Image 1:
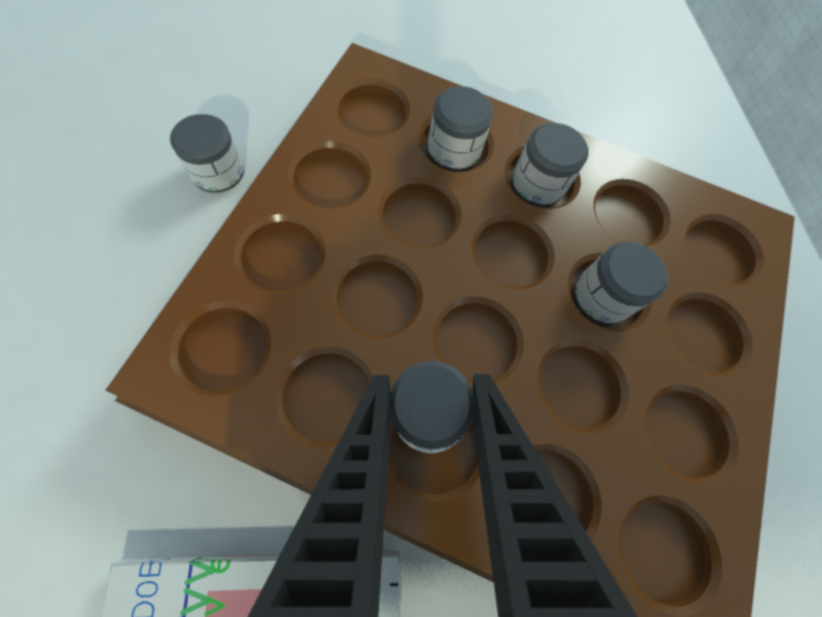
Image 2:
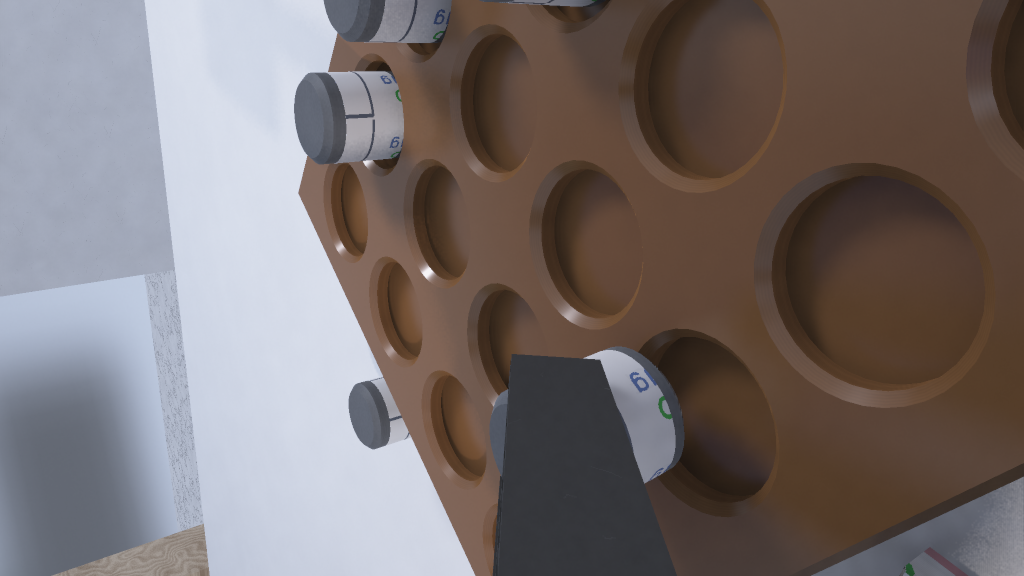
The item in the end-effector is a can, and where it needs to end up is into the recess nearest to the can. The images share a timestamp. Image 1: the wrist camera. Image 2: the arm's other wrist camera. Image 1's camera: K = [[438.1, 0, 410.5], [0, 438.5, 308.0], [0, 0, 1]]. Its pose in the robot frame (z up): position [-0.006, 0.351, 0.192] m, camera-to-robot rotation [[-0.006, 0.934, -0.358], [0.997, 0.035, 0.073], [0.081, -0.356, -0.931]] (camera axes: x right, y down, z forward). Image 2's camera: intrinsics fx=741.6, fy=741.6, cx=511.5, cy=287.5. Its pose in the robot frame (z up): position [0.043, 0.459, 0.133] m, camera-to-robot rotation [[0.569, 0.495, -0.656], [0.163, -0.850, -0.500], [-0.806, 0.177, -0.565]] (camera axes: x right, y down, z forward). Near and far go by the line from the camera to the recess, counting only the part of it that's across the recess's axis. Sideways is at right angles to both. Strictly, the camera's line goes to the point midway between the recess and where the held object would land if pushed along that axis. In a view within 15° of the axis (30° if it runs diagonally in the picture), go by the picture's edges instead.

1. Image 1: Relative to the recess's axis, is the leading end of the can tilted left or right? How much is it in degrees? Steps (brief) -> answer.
Leading end at [430, 415]
20 mm back along its center line: [431, 406]
If it were straight, that would be at [438, 406]
The difference has a component of 6.7 px left
At about 3.17 px/mm, that's 6.7 / 3.17 = 2.1 mm
Its tail end leans asin(2.1 / 20) = 6° that way, so its leading end points right
Answer: 6 degrees right
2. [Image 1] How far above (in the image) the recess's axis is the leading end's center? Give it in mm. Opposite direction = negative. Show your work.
Leading end at [430, 415], recess at [436, 445]
Gap along the axis ≈ 3.5 mm
Pushed straight in, it lands at [429, 416]
Its miss has a component of 29.1 px up in the image
Scale that way ≈ 2.88 px/mm
Offset = 29.1 / 2.88 = 10.1 mm
Answer: +10.1
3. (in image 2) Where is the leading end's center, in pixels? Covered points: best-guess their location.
[642, 405]
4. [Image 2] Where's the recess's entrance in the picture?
[695, 422]
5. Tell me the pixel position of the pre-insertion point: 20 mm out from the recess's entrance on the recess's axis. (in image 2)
[618, 454]
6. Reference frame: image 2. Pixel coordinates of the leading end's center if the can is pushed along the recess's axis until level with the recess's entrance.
[654, 401]
